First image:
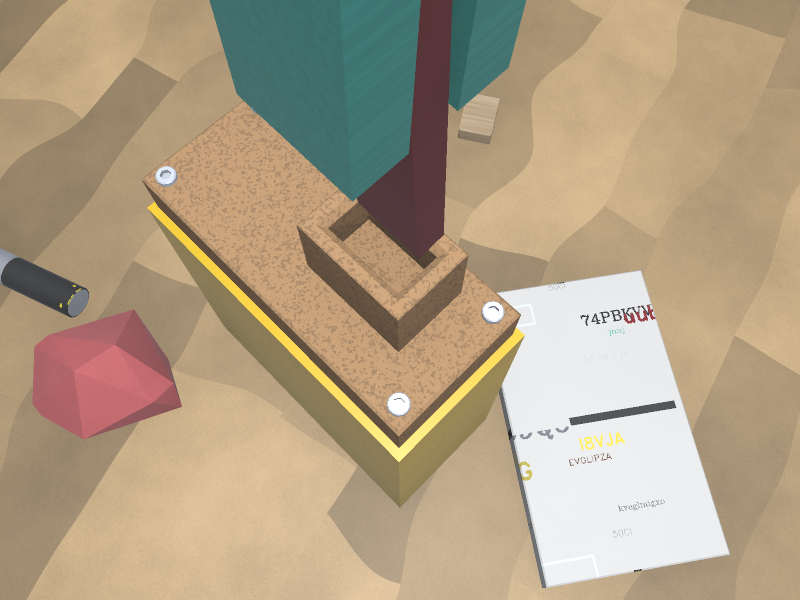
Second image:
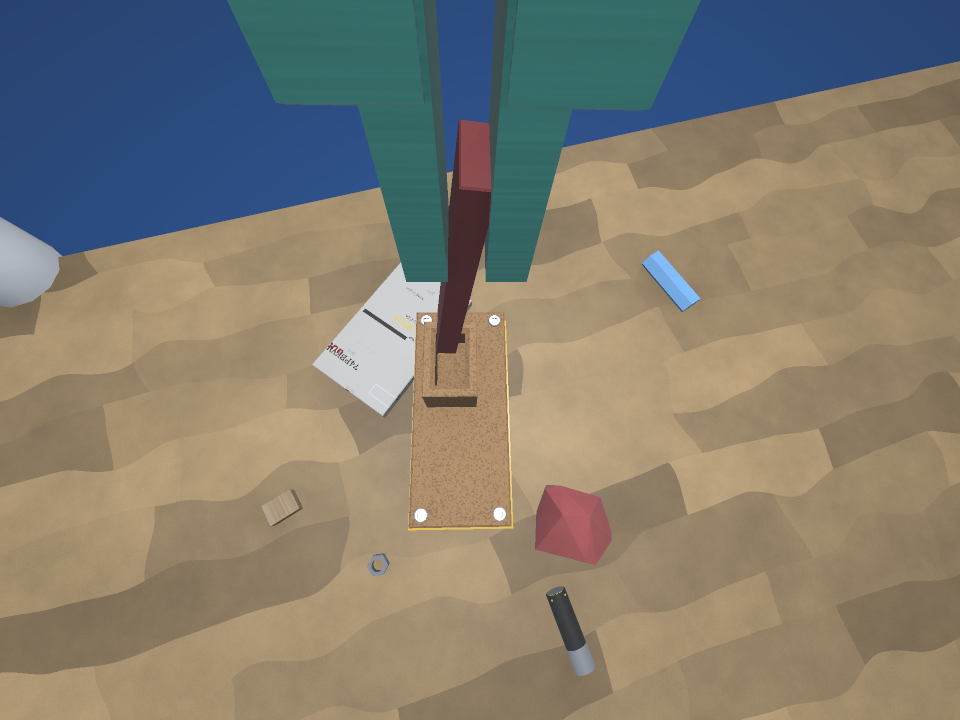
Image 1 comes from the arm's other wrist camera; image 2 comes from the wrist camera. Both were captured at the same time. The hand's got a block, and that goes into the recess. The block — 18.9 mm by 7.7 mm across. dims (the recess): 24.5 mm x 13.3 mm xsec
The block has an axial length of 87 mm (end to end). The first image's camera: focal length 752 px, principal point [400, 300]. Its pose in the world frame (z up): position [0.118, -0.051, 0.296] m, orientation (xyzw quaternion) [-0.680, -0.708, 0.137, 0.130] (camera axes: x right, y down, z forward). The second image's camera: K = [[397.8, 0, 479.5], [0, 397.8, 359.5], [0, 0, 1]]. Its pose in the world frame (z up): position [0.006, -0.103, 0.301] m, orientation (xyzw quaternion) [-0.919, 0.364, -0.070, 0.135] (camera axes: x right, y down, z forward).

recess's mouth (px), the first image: [381, 238]
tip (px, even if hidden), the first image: [400, 219]
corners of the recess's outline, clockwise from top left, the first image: [327, 224], [366, 190], [437, 253], [398, 290]
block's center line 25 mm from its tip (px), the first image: [394, 172]
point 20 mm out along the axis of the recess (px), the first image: [379, 197]
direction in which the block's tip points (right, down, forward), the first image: [0.04, 0.25, 0.97]
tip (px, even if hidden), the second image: [446, 332]
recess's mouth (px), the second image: [450, 357]
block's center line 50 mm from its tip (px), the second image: [459, 259]
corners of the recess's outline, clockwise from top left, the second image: [435, 331], [465, 331], [465, 384], [434, 384]
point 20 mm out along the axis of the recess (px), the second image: [447, 342]
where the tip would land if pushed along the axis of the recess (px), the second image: [448, 345]
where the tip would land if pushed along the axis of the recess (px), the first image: [400, 251]
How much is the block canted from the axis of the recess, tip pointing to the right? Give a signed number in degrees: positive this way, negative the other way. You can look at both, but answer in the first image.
3
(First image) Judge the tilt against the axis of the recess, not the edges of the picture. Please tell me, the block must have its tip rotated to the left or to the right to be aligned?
To the left.
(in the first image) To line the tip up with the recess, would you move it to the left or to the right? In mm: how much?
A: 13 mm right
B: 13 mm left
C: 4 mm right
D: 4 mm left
D
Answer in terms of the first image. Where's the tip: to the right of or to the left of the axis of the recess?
right
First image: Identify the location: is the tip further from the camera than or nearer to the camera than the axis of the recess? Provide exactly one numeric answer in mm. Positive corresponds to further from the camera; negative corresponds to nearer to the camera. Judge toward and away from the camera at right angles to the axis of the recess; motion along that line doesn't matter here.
-4
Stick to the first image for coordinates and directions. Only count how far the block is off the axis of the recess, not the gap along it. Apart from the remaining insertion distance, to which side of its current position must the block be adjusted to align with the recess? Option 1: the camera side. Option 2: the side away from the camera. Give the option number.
2
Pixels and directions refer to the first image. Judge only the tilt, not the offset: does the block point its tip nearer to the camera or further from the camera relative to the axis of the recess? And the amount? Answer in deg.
further, 7 degrees
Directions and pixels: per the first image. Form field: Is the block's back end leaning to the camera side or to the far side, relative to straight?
The back end leans 7° to the camera side.
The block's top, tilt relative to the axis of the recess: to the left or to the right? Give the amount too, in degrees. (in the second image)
right, 7 degrees
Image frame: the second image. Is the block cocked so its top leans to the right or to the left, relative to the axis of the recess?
right
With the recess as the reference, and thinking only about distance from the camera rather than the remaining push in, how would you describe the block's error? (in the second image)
Further from the camera than the target
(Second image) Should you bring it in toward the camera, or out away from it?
In toward the camera
